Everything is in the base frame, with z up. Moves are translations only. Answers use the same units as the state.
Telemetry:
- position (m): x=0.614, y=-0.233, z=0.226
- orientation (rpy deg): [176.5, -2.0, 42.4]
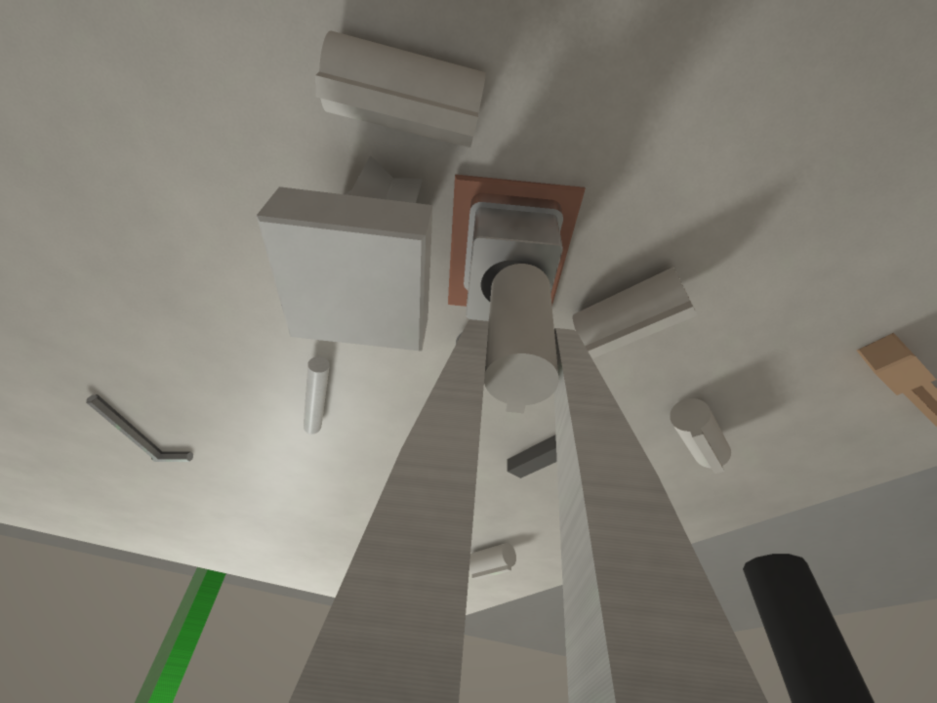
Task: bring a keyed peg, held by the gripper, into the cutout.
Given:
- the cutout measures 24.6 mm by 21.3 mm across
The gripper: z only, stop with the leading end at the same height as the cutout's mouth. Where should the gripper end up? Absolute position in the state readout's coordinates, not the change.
x=0.614, y=-0.233, z=0.223
